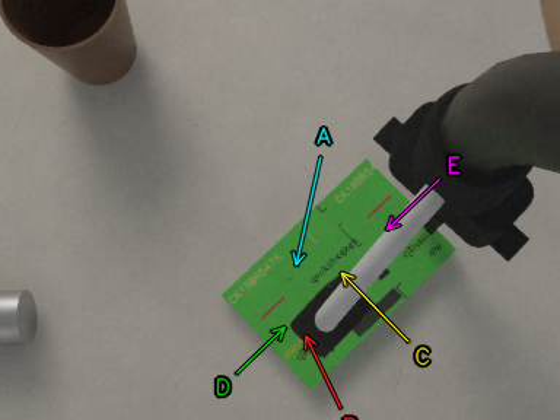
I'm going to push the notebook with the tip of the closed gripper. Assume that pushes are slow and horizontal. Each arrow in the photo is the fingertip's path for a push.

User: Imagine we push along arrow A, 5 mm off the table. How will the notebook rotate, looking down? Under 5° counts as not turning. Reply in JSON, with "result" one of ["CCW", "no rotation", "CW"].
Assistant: {"result": "CCW"}
